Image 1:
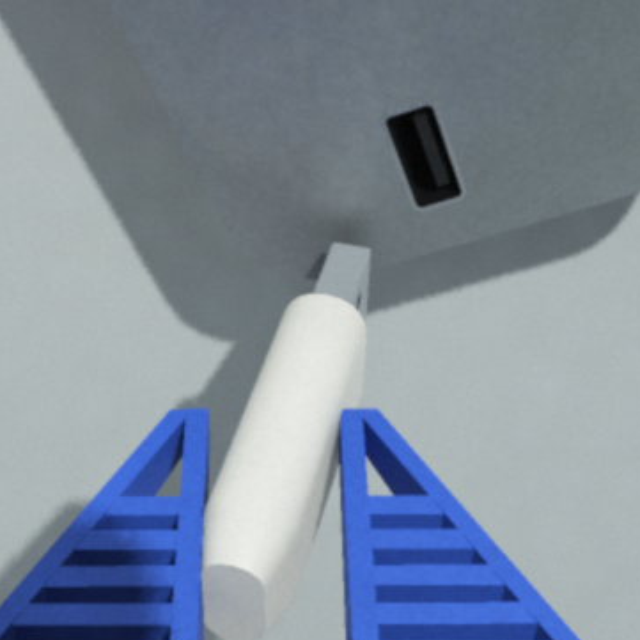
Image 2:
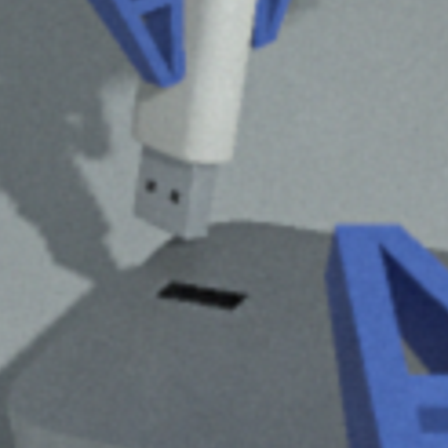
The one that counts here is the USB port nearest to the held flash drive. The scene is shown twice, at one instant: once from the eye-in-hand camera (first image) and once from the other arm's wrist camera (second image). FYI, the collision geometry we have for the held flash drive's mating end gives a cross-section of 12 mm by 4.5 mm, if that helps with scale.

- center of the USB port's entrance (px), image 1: [424, 158]
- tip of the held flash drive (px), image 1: [349, 284]
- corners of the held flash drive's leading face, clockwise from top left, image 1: [332, 240], [371, 247], [365, 326], [329, 320]
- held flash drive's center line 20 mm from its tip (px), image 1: [307, 401]
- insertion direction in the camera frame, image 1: [-0.01, -0.75, 0.66]
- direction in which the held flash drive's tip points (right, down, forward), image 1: [0.26, -0.72, 0.65]
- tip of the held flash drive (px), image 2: [169, 226]
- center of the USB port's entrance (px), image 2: [202, 296]
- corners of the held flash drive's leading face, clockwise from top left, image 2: [131, 216], [153, 213], [207, 237], [184, 240]
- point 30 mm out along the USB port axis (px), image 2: [186, 101]
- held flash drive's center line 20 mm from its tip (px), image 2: [187, 95]
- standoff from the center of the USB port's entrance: 0.3 cm
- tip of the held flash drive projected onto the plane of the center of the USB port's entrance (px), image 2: [170, 244]
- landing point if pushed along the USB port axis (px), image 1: [348, 267]

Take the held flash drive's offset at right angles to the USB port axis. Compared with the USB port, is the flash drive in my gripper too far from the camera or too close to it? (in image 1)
It's too far from the camera.

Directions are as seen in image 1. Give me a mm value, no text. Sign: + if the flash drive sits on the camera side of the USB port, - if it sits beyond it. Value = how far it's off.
-14

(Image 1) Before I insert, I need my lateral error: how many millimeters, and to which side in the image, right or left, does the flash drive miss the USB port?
10 mm, left

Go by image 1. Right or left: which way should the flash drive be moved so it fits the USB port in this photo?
right

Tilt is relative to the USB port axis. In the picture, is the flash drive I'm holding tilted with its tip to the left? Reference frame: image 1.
No

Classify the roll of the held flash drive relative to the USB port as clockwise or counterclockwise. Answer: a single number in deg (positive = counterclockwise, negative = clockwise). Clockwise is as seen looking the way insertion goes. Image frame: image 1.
-20.8

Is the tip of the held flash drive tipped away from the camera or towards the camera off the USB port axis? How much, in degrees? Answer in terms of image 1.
2.9 degrees away

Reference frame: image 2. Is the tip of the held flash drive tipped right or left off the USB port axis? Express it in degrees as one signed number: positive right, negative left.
-12.4
